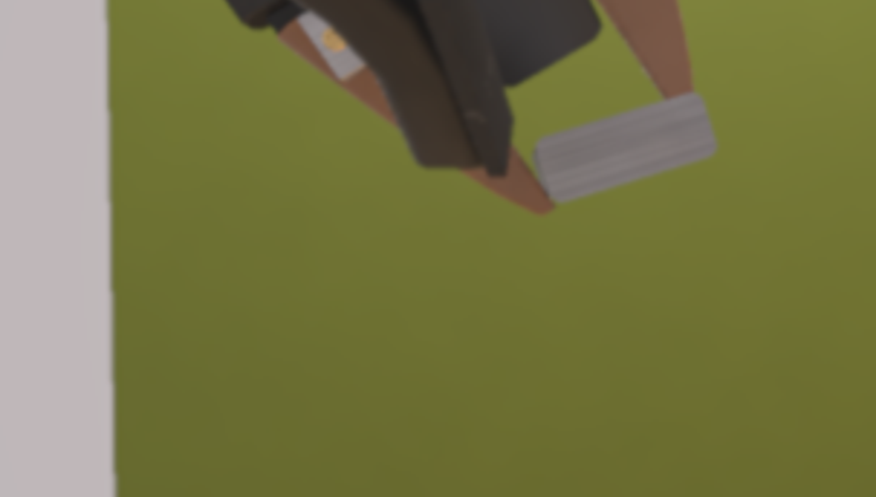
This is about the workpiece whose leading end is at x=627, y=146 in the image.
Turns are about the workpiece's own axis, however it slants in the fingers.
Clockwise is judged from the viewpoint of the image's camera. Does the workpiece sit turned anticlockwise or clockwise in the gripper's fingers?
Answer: clockwise
